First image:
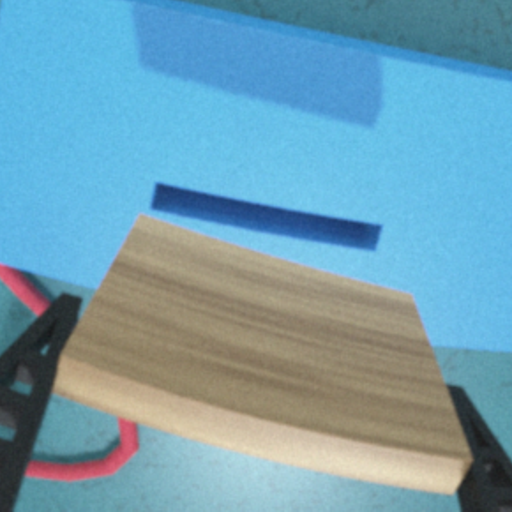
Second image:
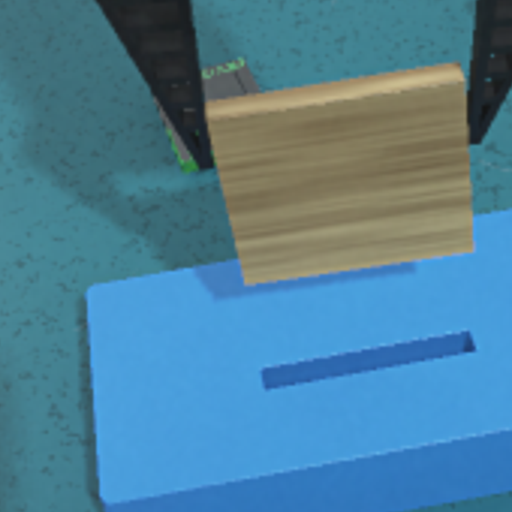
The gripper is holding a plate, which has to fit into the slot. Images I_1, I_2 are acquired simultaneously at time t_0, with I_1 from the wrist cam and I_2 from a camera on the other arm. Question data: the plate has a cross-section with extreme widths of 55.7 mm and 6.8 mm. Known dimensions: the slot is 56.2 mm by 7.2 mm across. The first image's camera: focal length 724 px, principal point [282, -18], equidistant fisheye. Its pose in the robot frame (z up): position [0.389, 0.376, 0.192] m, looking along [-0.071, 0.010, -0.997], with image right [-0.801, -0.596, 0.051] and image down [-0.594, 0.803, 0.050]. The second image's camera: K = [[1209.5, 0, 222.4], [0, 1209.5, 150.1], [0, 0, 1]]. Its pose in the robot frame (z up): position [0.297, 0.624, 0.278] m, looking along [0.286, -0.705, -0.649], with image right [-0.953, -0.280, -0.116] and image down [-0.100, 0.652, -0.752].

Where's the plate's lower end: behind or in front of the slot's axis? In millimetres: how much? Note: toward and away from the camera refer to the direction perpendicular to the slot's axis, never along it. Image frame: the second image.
2.6 mm behind
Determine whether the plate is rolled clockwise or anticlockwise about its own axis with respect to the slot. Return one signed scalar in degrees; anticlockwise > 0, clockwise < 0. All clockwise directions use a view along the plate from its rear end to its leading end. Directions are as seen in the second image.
-5.7
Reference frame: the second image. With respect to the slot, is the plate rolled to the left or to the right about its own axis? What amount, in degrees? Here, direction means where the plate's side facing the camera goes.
5.7° left
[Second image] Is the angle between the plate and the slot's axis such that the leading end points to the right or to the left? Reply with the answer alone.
right
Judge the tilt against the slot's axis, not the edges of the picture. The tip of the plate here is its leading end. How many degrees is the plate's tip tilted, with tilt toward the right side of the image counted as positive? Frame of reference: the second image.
3.2°
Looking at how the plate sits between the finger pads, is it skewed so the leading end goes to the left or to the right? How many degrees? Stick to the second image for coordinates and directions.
4.7° right
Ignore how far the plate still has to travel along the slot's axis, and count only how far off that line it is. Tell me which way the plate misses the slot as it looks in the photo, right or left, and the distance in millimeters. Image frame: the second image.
Left, 1.2 millimeters
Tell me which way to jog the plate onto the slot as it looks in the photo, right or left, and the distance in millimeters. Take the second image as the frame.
Right, 1.2 millimeters
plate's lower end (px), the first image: [272, 271]
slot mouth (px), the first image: [267, 219]
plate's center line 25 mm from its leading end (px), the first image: [270, 334]
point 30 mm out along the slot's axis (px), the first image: [272, 272]
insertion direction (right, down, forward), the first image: [-0.05, -0.05, 1.00]
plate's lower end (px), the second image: [357, 259]
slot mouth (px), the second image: [368, 359]
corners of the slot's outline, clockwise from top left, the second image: [260, 368], [469, 329], [477, 350], [264, 389]
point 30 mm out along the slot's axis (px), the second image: [363, 281]
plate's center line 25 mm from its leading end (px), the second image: [346, 185]
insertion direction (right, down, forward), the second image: [0.12, 0.75, 0.65]
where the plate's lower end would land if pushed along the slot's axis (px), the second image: [363, 351]
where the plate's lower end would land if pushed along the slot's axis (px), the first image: [267, 208]
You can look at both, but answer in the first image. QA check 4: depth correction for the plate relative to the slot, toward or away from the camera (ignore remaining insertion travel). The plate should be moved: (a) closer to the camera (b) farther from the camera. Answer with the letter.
b
